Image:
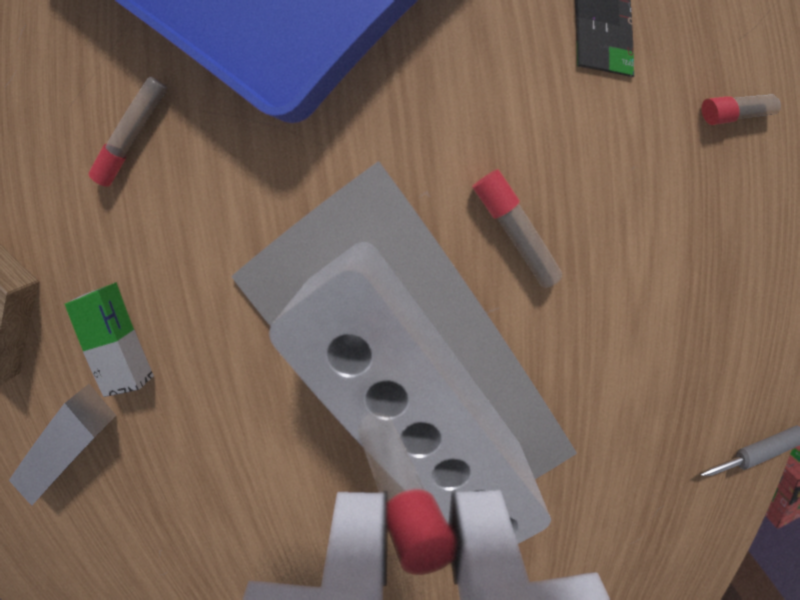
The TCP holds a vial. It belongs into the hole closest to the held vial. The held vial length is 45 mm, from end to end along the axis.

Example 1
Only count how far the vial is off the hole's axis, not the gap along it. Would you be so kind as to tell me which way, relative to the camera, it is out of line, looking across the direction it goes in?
Away from the camera
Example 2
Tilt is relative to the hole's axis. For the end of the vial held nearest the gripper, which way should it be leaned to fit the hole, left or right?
left
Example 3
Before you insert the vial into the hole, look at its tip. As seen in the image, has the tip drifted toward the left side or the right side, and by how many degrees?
The left side, 15.1 degrees
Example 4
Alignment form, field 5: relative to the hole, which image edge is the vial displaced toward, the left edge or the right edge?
Left edge
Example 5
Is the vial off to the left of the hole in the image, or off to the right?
It's off to the left.
